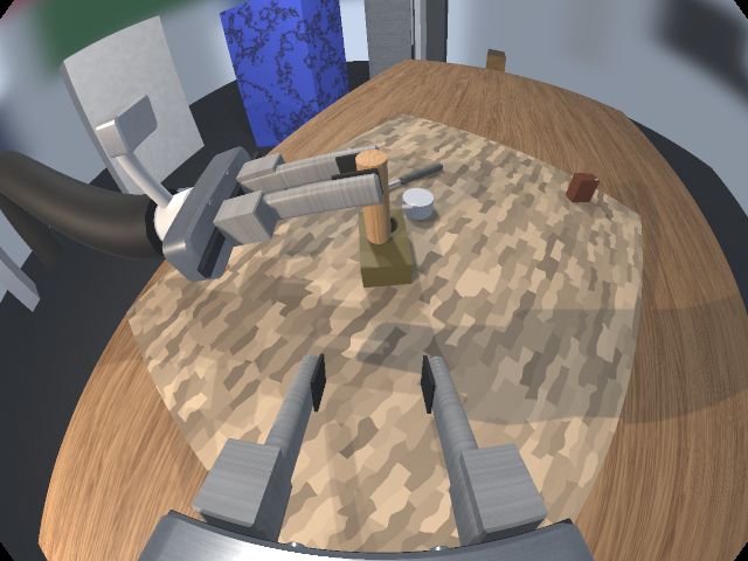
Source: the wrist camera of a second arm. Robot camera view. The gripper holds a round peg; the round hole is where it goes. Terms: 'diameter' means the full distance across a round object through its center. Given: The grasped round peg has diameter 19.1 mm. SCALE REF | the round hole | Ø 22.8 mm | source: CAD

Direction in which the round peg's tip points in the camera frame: [0.08, 0.54, 0.84]

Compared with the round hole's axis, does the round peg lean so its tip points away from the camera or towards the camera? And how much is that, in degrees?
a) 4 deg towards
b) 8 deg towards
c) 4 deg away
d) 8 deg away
c
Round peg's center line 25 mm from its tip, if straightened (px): x=377, y=210
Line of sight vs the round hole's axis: 47 deg
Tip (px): x=379, y=234
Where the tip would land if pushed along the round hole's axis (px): x=379, y=237
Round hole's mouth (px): x=383, y=224

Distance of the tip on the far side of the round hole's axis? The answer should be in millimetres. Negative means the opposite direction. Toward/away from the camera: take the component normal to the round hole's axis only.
-15.1

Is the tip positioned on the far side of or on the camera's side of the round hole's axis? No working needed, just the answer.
Camera's side
